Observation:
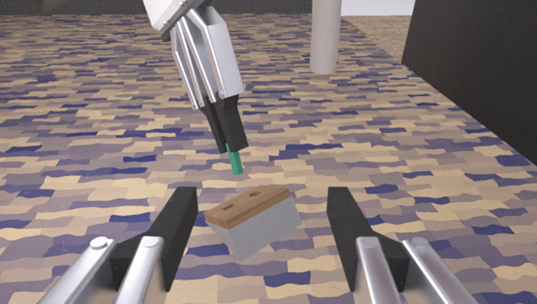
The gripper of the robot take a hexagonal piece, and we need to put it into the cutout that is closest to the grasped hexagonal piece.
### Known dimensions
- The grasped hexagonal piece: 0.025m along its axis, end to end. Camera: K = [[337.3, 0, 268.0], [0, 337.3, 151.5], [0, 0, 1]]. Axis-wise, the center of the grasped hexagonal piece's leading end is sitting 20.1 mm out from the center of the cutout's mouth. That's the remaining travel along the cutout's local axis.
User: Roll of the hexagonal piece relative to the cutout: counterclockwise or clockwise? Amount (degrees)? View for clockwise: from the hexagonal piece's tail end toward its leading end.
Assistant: Hard to tell from this view: somewhere between 33° clockwise and 6° counterclockwise. I'd look again from closer, or from another side.
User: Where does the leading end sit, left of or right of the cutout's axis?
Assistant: Left
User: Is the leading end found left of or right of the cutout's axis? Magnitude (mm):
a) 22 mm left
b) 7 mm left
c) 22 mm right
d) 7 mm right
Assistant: b
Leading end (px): (238, 173)
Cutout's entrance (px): (255, 193)
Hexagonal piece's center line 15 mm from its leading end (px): (234, 155)
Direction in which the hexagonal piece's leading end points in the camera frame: [0.20, 0.94, 0.29]
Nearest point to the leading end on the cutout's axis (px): (247, 170)
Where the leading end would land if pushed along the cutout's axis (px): (246, 196)
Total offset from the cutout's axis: 7 mm
